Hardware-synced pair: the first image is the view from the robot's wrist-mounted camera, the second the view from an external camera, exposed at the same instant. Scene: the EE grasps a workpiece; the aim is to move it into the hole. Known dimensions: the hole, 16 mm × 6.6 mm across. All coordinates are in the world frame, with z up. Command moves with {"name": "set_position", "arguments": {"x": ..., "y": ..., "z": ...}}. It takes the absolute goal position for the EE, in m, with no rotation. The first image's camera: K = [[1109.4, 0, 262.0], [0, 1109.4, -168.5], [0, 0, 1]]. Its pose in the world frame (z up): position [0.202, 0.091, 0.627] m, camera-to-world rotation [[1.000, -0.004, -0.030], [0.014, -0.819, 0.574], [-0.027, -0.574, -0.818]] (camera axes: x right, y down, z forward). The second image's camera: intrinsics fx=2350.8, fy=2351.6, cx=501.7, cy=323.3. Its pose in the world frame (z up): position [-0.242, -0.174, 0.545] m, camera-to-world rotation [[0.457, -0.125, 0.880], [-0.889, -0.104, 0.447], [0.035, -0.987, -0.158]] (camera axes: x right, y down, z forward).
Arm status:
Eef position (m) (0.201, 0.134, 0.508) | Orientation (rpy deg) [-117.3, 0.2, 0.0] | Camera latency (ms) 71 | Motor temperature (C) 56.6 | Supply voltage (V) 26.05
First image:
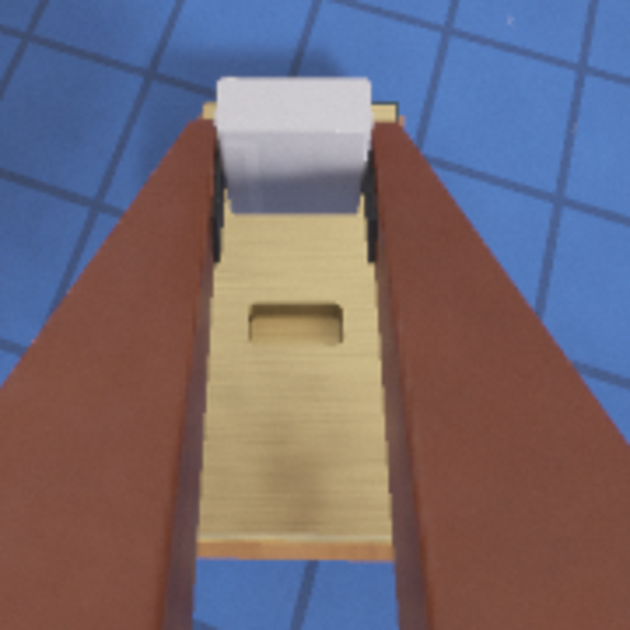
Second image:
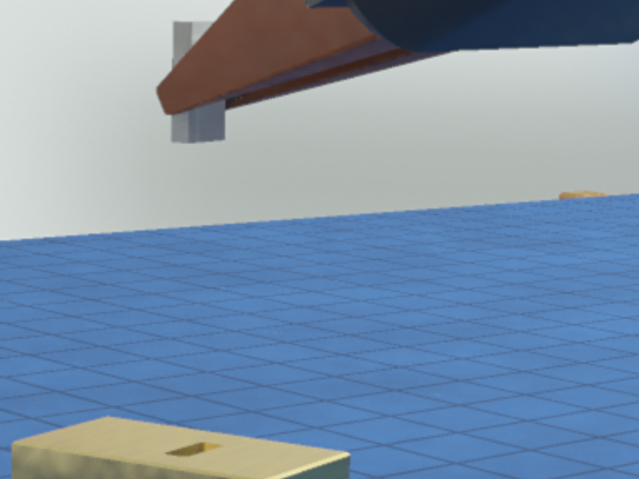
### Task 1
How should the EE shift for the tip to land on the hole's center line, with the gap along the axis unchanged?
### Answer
{"name": "set_position", "arguments": {"x": 0.201, "y": 0.134, "z": 0.508}}
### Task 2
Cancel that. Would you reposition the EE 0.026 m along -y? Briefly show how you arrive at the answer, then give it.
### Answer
Now at (0.201, 0.134, 0.508)
Move by (0.000, -0.026, 0.000)
x: 0.201 + 0.000 = 0.201
y: 0.134 - 0.026 = 0.108
z: 0.508 + 0.000 = 0.508
Answer: {"name": "set_position", "arguments": {"x": 0.201, "y": 0.108, "z": 0.508}}
